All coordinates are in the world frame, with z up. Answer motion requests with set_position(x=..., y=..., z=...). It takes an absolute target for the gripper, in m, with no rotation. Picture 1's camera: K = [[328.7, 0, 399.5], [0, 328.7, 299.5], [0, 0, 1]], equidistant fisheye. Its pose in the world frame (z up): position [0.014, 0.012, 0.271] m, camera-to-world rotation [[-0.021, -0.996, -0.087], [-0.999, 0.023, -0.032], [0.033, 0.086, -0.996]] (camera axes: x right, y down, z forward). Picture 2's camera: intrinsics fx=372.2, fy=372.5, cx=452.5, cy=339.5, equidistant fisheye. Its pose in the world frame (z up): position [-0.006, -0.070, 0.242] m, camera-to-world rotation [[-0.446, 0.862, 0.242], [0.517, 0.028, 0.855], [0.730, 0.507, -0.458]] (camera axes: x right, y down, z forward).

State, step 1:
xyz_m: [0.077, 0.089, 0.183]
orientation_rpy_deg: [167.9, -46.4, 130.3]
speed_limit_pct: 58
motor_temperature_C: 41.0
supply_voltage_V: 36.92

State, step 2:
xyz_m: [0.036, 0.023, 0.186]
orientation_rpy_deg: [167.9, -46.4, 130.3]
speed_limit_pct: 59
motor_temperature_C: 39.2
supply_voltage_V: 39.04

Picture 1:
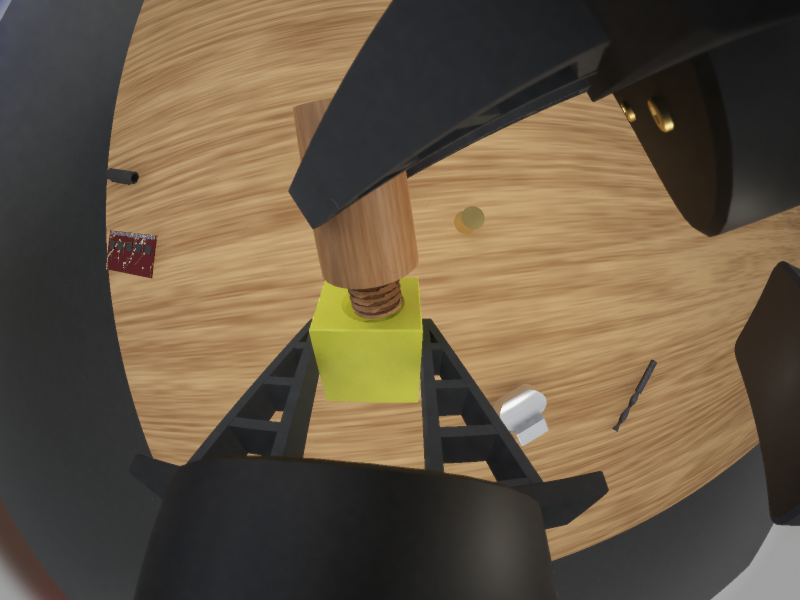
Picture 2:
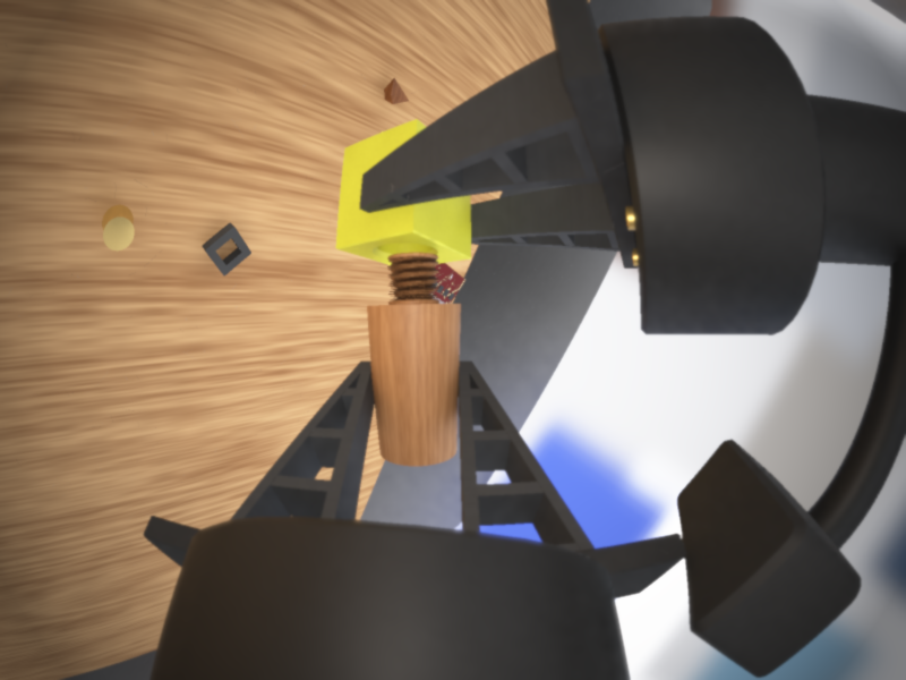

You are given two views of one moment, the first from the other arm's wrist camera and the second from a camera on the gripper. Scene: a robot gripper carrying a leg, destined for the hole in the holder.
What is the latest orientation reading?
[167.9, -46.4, 130.3]

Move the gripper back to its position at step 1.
set_position(x=0.077, y=0.089, z=0.183)
